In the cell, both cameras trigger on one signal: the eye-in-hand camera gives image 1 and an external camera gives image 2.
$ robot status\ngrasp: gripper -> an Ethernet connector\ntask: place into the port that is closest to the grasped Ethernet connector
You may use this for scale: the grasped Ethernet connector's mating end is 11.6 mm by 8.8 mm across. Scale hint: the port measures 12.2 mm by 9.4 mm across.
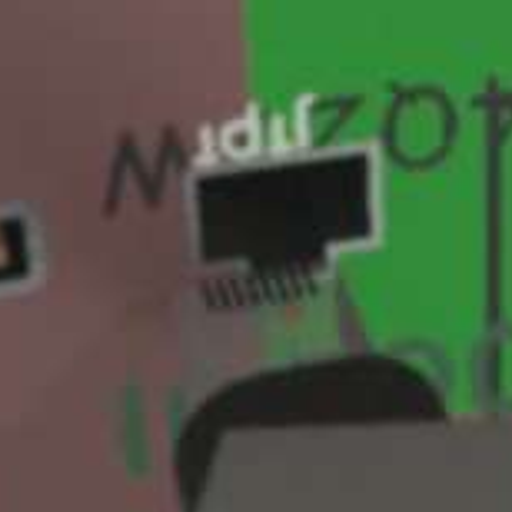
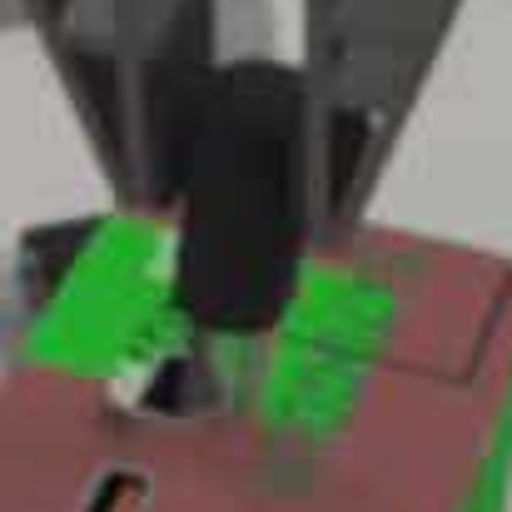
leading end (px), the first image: (253,310)
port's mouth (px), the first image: (284,207)
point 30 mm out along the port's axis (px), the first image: (390,469)
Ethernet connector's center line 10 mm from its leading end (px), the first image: (288,396)
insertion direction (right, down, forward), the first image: [-0.23, -0.50, 0.84]
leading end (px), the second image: (219,395)
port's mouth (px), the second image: (178,386)
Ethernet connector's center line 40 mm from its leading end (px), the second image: (259,115)
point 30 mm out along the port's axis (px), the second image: (195,185)
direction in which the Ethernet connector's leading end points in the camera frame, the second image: [-0.10, 0.83, 0.56]
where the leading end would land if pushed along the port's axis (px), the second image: (217,413)
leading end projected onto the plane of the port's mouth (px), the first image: (245,287)
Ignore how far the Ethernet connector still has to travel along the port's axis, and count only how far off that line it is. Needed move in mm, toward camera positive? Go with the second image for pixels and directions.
-5 mm
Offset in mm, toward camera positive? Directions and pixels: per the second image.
5 mm
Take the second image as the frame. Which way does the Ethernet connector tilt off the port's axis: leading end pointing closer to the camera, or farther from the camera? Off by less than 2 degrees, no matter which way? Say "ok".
ok
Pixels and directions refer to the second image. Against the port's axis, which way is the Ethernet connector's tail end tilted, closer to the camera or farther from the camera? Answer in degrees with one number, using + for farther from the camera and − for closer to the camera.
1.3
